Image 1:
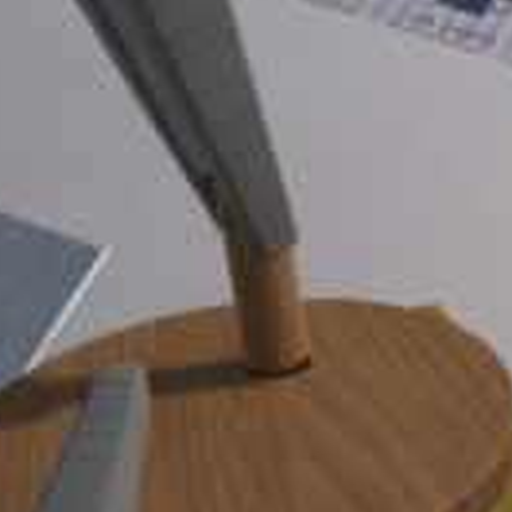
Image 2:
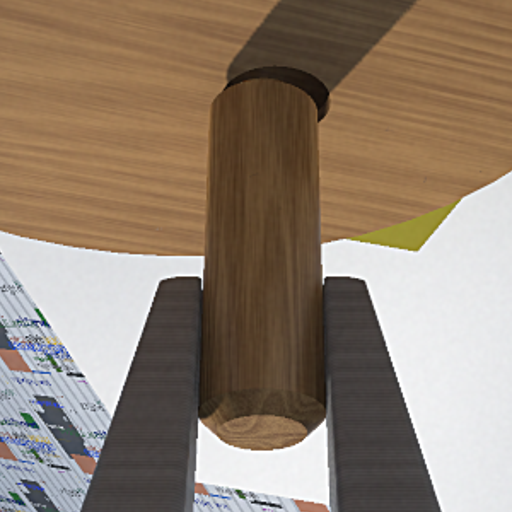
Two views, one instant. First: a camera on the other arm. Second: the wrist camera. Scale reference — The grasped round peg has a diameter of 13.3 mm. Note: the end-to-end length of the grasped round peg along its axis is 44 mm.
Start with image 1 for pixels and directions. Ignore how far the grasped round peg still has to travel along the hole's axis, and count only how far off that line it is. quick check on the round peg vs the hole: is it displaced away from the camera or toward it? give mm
toward the camera, 1.7 mm

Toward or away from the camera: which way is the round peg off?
Toward the camera
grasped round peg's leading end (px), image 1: (278, 364)
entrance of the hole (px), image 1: (279, 363)
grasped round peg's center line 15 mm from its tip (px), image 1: (267, 297)
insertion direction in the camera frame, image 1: [0.12, 0.92, 0.38]
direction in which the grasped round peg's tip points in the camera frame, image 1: [0.12, 0.92, 0.38]
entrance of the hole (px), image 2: (275, 102)
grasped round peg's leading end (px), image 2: (263, 102)
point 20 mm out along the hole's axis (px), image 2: (276, 238)
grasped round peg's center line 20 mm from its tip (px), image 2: (262, 239)
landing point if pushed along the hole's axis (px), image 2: (263, 98)
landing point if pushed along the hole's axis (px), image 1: (279, 367)
